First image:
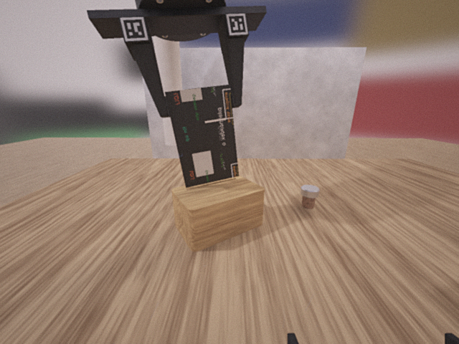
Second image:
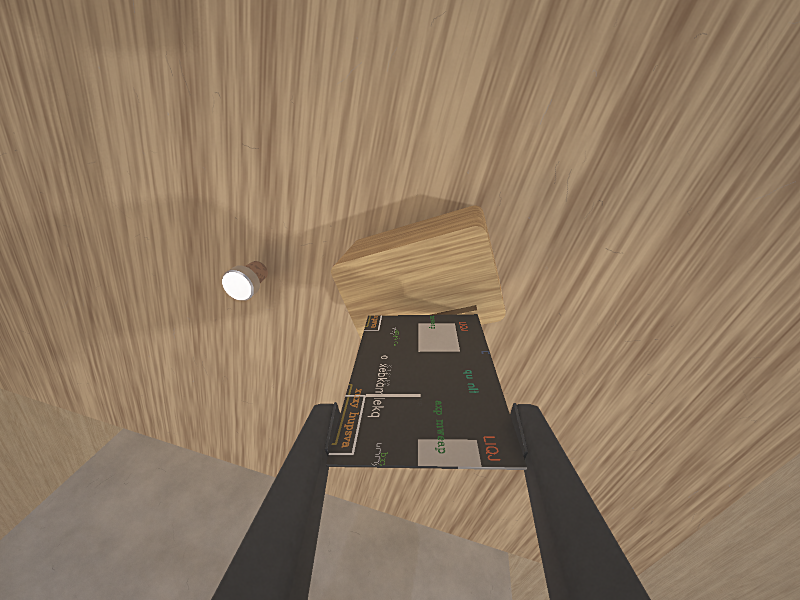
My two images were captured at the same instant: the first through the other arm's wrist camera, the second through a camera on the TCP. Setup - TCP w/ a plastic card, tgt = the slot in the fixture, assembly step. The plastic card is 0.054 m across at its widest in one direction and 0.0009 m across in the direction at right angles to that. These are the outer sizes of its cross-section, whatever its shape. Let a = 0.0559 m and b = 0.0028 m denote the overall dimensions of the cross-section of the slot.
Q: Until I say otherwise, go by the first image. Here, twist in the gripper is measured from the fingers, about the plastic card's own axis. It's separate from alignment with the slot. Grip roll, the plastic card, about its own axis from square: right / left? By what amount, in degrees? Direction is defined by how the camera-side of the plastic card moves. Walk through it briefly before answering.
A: Across its tip, its midline runs from (187, 187) to (237, 176)
Square in the fingers, that would run from (187, 187) to (237, 176)
So it's rolled about 0°
Answer: 0 deg

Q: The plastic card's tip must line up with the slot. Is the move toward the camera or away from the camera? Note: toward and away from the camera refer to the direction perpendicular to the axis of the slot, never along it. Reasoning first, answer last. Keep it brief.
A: The first image: tip at (213, 181), slot at (213, 183)
The second image: tip at (422, 315), slot at (421, 319)
Let g be the gap along the axis, d the offset away from the first image's camera, and s the offset to the right in the first image
s ≈ 0.1 mm
In the first image it looks 1.7 mm out along the axis: 0.93 g + 0.38 d = 1.7
In the second image it looks -1.8 mm out along the axis: 0.53 g + 0.85 d + 0.02 s = -1.8
Solving: g = 3.6 mm, d = -4.4 mm
Answer: Away

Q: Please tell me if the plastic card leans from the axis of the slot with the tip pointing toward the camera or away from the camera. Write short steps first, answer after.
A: If it were straight, the plastic card would be seen about 68° from end-on
It's seen about 65° from end-on
Its tail end leans 68 - 65 = 3° toward the camera, so its tip points away from the camera
Answer: Away

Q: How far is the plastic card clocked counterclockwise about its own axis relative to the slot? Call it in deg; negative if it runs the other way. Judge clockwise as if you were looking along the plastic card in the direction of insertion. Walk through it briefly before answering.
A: Across its tip, its midline runs from (187, 187) to (237, 176)
Matched to the slot, that would run from (189, 190) to (234, 174)
So it's rolled about 16° clockwise
Answer: -16
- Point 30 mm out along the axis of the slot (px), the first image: (212, 154)
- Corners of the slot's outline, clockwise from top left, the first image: (186, 189), (235, 177), (236, 178), (187, 190)
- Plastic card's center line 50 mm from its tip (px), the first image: (205, 131)
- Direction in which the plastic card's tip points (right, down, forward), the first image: [0.11, 0.92, 0.38]
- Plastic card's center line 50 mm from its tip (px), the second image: (423, 381)
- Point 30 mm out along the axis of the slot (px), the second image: (413, 354)
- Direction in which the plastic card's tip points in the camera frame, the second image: [0.05, -0.44, 0.90]
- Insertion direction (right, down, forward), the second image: [0.17, -0.47, 0.87]
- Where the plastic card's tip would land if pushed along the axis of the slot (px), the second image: (423, 311)
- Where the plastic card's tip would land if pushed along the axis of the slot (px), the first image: (213, 185)

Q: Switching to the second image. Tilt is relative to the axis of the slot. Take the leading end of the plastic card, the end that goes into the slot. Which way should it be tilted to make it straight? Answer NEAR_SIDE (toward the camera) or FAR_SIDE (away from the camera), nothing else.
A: NEAR_SIDE

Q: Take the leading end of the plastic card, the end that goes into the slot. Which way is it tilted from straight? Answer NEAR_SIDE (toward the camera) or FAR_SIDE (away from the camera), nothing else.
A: FAR_SIDE
